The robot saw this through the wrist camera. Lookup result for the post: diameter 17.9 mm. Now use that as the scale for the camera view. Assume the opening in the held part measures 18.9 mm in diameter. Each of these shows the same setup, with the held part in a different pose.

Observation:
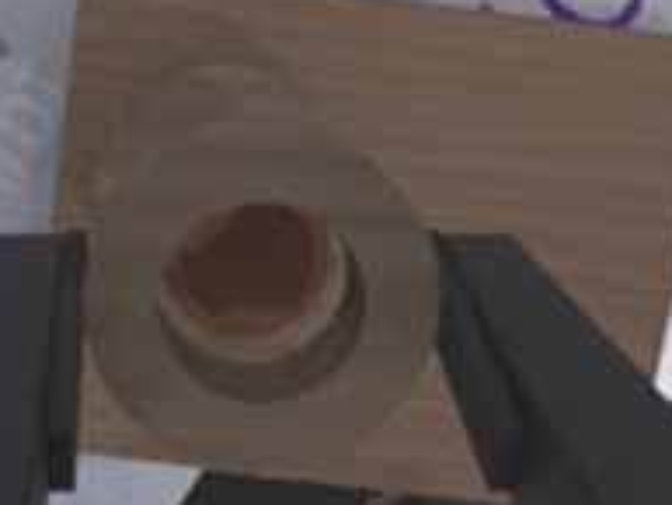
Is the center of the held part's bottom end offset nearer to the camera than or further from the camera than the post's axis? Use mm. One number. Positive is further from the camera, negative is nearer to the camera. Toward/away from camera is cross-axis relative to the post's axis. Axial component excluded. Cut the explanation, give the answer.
0.0
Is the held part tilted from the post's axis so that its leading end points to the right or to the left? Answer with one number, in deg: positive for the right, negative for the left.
0
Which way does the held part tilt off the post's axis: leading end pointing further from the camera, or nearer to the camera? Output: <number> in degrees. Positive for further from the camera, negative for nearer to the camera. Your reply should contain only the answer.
0
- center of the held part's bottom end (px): (250, 271)
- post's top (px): (246, 259)
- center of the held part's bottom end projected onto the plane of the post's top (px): (246, 259)
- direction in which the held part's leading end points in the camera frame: [0.00, -0.18, 0.98]

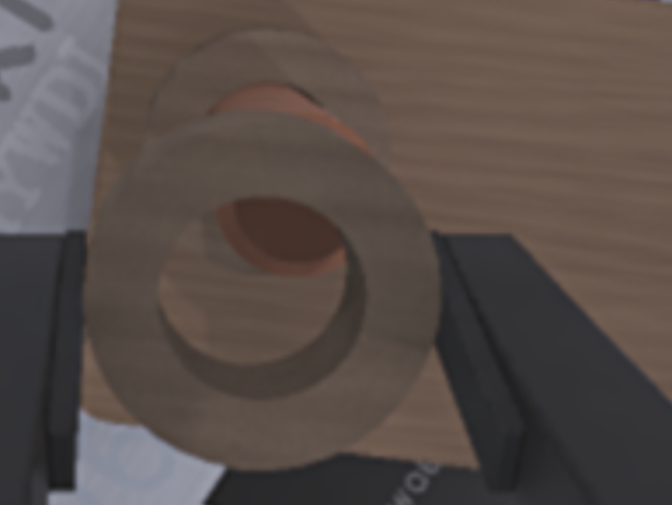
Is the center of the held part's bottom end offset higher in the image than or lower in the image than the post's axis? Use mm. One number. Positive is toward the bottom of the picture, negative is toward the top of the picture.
5.9
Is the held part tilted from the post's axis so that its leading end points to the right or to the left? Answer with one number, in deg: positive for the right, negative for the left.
0
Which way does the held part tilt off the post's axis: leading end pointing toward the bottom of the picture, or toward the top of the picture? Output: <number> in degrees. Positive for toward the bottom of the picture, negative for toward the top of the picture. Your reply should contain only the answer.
0
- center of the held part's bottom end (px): (250, 271)
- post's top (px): (300, 198)
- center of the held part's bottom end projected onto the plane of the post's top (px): (243, 253)
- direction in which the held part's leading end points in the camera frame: [-0.01, -0.14, 0.99]

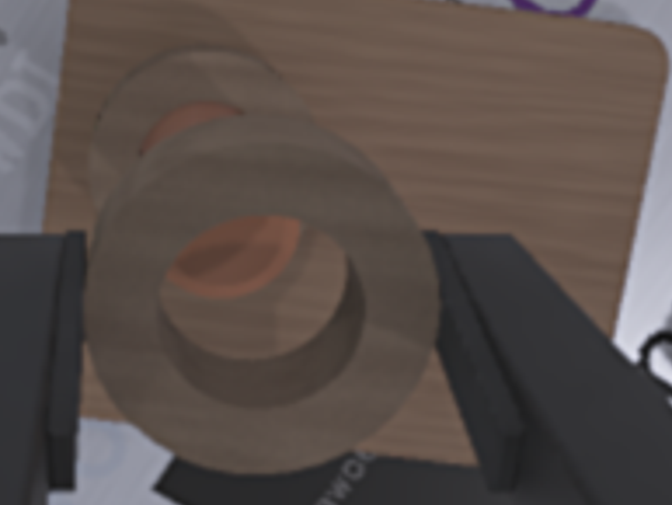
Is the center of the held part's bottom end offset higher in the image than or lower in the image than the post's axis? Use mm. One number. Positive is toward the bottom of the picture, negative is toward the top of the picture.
0.5
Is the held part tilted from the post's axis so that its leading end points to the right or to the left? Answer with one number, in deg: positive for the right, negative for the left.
0
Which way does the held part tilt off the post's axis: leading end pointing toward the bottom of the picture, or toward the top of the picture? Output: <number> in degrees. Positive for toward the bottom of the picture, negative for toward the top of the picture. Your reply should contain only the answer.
-5
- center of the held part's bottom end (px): (250, 271)
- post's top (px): (222, 226)
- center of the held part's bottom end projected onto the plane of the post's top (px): (237, 230)
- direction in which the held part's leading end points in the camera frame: [0.00, -0.26, 0.96]
